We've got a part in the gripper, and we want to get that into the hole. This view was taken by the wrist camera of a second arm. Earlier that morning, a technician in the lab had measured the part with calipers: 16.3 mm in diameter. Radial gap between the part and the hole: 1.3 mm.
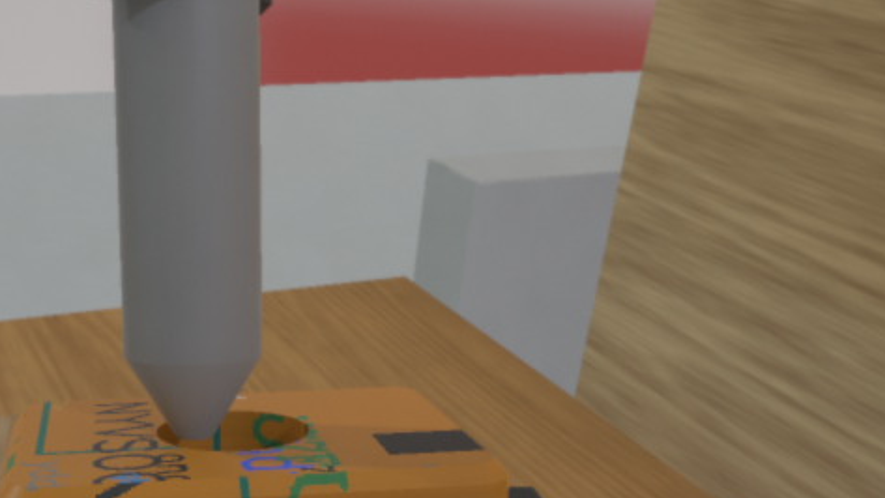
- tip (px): (194, 436)
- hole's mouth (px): (232, 429)
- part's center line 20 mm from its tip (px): (191, 267)
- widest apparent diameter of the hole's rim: 153 px
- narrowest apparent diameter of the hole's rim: 41 px
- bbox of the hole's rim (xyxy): [156, 410, 309, 451]
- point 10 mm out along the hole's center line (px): (231, 349)
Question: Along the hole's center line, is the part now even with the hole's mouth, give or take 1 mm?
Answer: yes
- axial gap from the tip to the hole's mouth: 0.3 mm
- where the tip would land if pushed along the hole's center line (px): (194, 438)
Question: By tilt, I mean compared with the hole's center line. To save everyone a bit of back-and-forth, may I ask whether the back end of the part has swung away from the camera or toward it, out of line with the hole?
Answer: Away
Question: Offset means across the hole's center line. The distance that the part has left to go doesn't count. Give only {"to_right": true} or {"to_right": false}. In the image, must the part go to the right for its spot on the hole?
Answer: {"to_right": true}
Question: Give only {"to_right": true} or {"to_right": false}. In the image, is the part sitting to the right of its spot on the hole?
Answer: {"to_right": false}
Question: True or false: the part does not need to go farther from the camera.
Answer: False
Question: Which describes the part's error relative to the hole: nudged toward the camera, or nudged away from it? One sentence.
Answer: It's nudged toward the camera.
